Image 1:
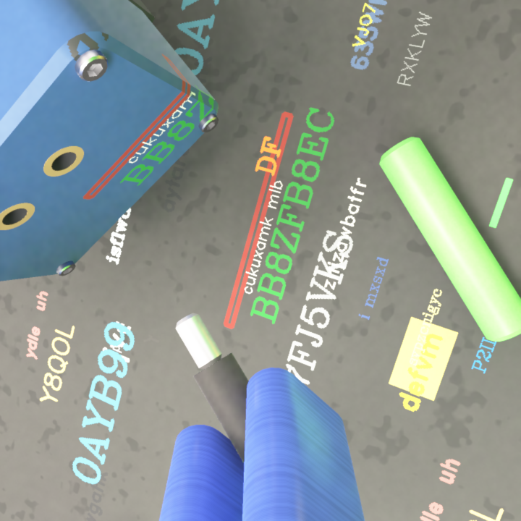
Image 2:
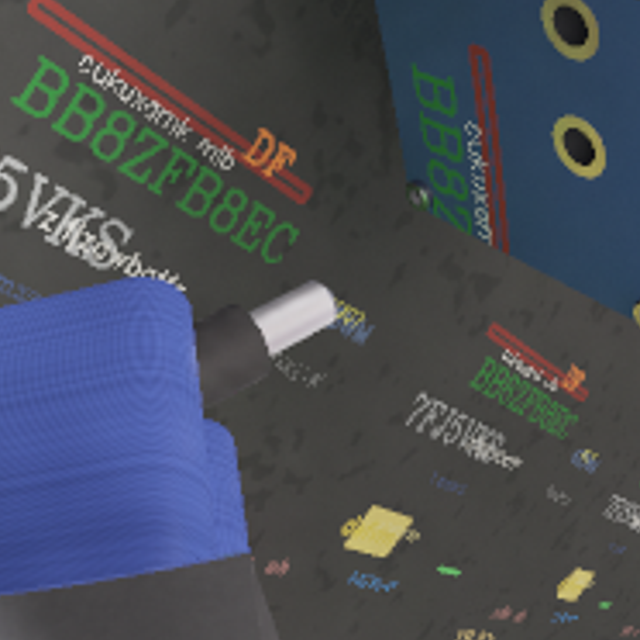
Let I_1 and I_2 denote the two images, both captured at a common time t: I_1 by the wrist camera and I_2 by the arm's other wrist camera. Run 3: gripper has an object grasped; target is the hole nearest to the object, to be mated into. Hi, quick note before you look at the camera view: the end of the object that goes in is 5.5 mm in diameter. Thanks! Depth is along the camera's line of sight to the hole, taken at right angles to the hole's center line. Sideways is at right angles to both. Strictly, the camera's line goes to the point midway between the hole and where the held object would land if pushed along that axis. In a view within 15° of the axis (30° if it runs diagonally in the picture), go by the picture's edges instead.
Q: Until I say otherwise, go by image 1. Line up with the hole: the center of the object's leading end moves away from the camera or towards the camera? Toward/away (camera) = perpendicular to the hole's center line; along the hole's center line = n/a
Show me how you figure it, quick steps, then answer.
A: Image 1: tip at (185, 317), hole at (64, 161)
Image 2: tip at (326, 299), hole at (579, 146)
Let g be the gap along the axis, d the offset away from image 1's camera, and s the offset to the right in image 1
s ≈ 0.9 mm
In image 1 it looks 37.8 mm out along the axis: 0.86 g + 0.51 d = 37.8
In image 2 it looks -3.2 mm across the axis (down is positive): -0.96 d + 0.28 s = -3.2
Solving: g = 41.8 mm, d = 3.6 mm
So: towards
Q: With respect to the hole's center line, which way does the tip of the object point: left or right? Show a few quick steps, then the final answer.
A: Tip at (185, 317)
20 mm back along its center line: (235, 403)
If it were straight, that would be at (244, 397)
The difference has a component of 10.4 px left
At about 5.09 px/mm, that's 10.4 / 5.09 = 2.0 mm
Its back end leans asin(2.0 / 20) = 6° that way, so its tip points right
So: right
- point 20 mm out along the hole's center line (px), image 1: (117, 234)
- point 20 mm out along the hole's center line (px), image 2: (479, 223)
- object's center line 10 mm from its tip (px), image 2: (255, 336)
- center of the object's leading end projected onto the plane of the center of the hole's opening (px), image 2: (558, 133)
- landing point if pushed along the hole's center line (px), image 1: (72, 166)
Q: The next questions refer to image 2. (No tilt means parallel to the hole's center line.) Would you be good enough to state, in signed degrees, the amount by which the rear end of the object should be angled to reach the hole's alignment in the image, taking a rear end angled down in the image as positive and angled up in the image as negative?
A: +5°
